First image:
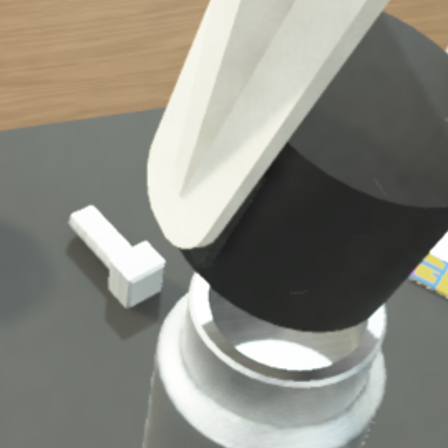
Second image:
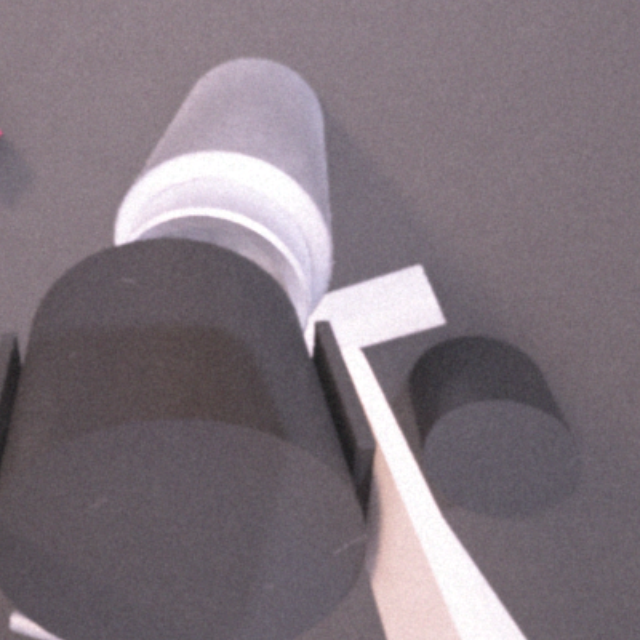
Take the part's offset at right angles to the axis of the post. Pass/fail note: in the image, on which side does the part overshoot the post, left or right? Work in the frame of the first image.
Left

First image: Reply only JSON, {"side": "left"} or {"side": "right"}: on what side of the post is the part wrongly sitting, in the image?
{"side": "left"}

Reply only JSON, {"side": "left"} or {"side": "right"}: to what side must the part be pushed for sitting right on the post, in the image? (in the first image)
{"side": "right"}

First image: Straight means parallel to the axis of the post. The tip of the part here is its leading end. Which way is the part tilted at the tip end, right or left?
Left

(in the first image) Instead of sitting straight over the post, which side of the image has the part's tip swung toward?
Left

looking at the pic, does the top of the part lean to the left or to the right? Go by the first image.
right
